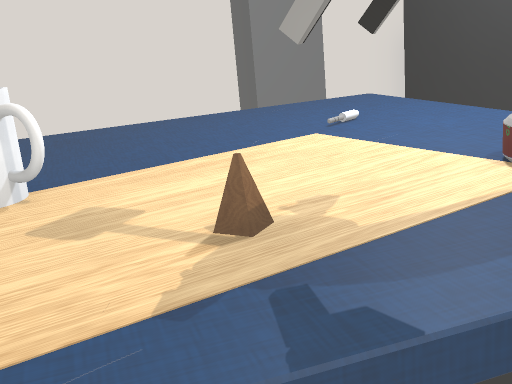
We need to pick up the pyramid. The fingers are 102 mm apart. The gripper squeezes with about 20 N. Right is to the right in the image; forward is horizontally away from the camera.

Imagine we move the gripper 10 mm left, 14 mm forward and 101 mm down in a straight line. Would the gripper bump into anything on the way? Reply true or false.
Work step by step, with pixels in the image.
Path of the gripper's tip: [334, 31] to [322, 207]
Height above the table: 116 mm to 15 mm
Nothing is in the way.
Answer: false
